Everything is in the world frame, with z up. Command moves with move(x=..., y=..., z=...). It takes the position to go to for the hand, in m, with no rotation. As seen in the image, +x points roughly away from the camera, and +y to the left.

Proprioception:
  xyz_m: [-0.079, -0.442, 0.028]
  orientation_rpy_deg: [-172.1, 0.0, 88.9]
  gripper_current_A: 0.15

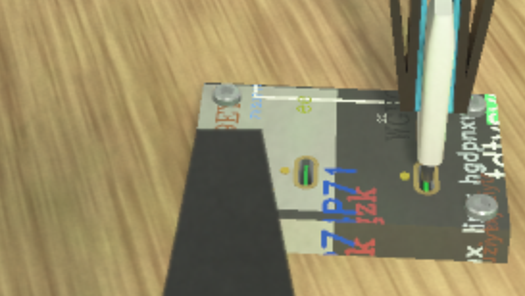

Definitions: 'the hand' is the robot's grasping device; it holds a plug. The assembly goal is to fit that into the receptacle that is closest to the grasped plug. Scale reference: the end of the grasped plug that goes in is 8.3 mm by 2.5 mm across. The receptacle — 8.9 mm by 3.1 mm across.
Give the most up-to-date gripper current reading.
0.15 A
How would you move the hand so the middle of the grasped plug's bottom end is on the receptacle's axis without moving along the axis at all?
move(x=-0.079, y=-0.442, z=0.028)
